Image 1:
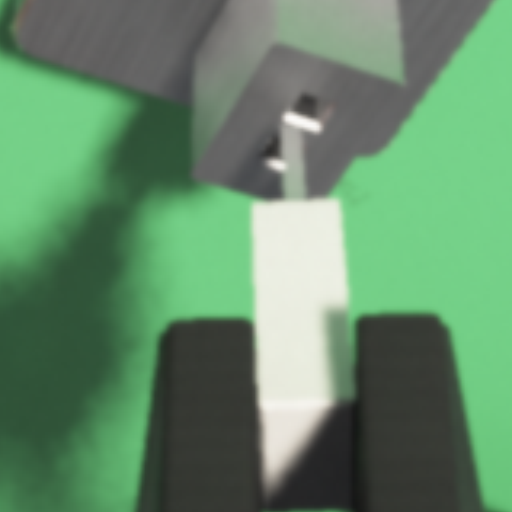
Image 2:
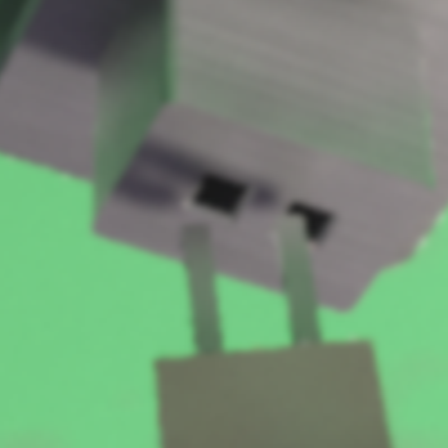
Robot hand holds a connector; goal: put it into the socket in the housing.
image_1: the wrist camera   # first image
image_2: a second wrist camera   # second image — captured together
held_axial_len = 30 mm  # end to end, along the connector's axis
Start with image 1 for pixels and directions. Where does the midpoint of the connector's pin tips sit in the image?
(291, 158)

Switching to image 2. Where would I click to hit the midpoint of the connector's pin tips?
(242, 229)

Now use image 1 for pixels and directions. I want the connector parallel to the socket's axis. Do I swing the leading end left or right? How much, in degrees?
Right, 1 degree

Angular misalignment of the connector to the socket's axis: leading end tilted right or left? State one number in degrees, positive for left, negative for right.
1

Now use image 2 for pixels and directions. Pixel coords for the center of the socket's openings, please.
(262, 212)

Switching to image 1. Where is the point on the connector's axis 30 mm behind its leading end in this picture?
(309, 461)

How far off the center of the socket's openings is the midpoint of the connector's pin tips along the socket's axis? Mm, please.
1.6 mm

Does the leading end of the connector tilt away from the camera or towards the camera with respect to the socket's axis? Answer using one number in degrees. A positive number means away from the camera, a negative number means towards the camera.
5

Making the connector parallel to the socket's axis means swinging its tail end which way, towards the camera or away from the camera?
Away

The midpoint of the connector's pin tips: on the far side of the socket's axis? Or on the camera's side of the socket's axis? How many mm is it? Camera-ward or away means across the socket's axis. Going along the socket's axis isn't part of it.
Far side, 1.1 mm

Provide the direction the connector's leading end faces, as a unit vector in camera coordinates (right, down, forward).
[-0.04, -0.65, 0.76]

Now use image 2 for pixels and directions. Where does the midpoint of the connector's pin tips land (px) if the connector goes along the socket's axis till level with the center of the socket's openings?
(241, 208)

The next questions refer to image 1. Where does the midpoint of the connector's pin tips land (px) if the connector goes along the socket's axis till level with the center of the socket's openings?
(291, 143)

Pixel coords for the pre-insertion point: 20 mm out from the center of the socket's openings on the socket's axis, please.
(300, 338)

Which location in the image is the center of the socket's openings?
(295, 132)

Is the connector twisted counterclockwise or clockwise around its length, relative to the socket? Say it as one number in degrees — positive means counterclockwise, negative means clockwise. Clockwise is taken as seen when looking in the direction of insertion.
27

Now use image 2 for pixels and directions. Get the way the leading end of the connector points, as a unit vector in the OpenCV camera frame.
[-0.11, -0.73, 0.67]

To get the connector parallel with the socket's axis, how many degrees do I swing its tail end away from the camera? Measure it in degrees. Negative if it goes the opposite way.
-1

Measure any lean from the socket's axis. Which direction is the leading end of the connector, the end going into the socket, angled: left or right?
left

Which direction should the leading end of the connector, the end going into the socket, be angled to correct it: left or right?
right
